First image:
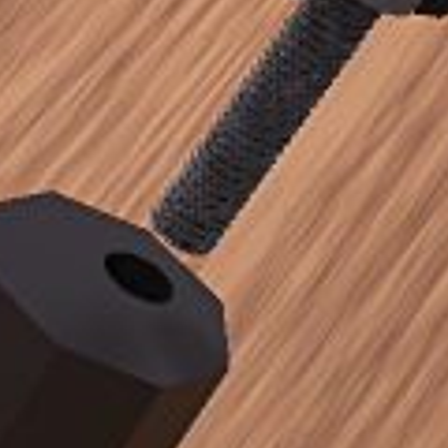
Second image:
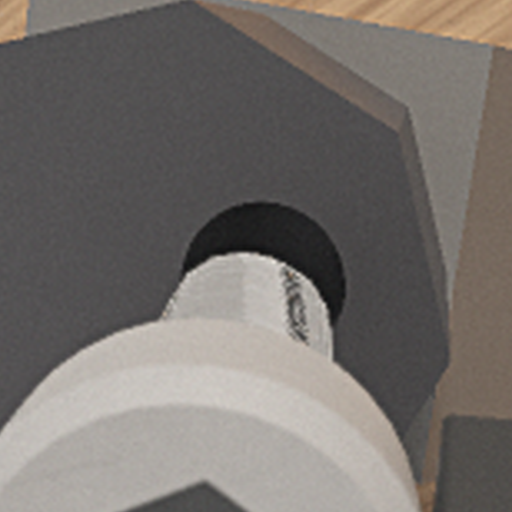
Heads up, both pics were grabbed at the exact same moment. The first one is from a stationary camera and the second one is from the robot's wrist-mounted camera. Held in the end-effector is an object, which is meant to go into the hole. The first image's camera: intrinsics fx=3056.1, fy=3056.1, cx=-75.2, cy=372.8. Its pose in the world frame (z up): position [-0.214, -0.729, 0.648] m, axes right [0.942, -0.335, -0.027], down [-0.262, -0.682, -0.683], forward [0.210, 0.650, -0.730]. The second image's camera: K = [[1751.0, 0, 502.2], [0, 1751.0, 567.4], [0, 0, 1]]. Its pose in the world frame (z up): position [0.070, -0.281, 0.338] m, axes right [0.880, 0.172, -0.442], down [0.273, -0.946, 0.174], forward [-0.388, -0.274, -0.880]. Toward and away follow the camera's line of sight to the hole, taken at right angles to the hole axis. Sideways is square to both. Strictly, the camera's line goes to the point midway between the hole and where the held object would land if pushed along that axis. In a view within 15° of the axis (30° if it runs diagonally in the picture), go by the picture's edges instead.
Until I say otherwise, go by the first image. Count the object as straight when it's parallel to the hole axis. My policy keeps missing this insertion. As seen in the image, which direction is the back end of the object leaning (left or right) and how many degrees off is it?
Right, 3 degrees
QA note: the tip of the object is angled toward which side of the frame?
Left
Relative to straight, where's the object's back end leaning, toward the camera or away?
It's leaning away from the camera.
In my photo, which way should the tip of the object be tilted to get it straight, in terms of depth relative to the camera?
Away from the camera
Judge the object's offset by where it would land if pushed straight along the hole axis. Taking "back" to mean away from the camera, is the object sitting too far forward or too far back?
too far forward
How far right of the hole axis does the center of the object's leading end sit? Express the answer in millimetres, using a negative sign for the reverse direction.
2.1
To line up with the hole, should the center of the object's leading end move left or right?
Left
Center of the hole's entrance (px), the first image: [139, 277]
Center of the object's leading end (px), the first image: [179, 232]
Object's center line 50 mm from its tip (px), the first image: [309, 49]
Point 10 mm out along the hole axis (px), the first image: [161, 242]
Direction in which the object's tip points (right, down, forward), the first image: [-0.49, 0.72, 0.50]
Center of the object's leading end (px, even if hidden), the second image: [247, 334]
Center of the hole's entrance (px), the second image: [263, 284]
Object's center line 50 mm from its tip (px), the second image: [221, 456]
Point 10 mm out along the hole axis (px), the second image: [254, 298]
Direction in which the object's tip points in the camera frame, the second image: [-0.10, -0.29, 0.95]
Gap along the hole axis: 15.1 mm
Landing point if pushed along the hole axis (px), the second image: [262, 311]
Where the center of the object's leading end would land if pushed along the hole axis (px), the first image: [145, 286]
